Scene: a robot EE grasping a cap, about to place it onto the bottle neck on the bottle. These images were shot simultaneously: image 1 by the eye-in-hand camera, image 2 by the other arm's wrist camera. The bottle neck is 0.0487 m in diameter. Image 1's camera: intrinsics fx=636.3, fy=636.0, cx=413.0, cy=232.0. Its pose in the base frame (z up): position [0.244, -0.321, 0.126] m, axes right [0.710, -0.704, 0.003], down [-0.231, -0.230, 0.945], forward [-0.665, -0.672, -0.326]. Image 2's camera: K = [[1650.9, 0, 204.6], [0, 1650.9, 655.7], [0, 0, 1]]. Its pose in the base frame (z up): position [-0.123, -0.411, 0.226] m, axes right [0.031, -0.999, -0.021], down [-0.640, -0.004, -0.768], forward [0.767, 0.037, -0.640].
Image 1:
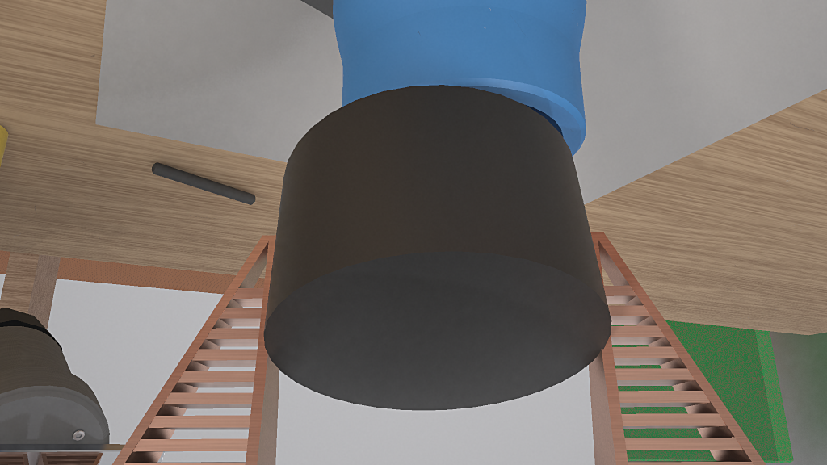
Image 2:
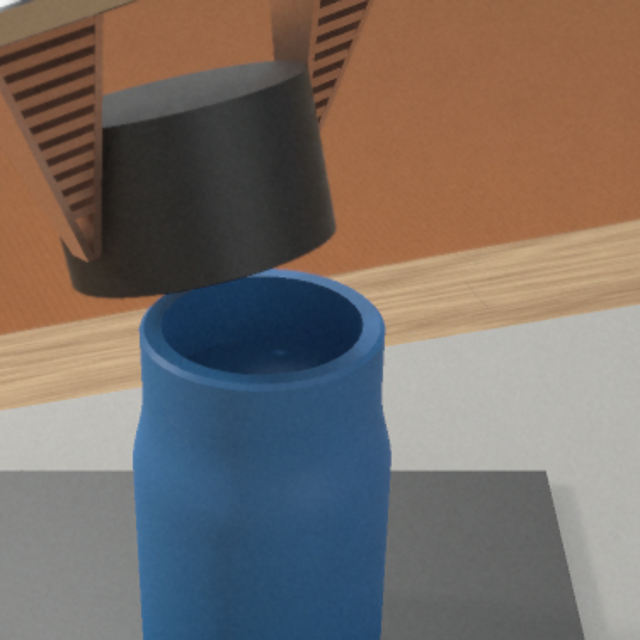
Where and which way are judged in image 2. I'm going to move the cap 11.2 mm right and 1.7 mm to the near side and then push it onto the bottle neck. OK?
No. Tilt the cap's rear end 11° right and 14° to the near side, pivoting on its leading end. Then make that move, and push it straight on.
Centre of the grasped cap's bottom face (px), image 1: [429, 195]
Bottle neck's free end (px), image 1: [462, 149]
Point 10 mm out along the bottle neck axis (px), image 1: [463, 194]
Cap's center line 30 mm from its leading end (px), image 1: [437, 346]
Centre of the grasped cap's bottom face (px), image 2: [203, 255]
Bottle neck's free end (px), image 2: [261, 323]
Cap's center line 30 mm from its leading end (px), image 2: [169, 96]
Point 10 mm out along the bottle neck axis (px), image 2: [261, 277]
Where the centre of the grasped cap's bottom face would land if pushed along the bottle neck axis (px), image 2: [205, 320]
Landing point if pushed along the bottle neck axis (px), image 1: [428, 127]
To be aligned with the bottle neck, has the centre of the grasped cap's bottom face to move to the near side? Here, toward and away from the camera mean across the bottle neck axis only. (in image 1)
No
